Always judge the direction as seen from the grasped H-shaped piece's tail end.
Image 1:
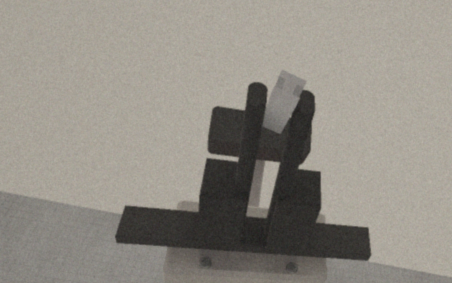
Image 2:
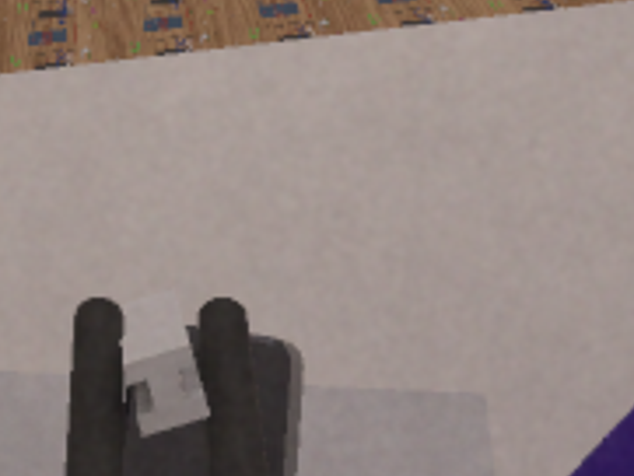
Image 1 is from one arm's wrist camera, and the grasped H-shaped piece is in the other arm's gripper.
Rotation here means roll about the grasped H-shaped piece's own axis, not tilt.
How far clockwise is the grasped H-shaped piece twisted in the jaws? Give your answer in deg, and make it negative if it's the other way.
-16

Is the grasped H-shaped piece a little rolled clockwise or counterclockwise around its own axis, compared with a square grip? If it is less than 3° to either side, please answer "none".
Counterclockwise
